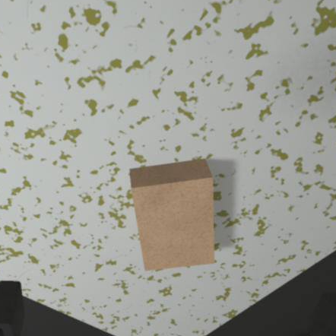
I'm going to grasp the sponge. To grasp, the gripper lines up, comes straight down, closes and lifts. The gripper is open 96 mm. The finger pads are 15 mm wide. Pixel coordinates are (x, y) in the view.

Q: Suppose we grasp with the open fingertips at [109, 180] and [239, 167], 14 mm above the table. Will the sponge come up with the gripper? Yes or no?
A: Yes
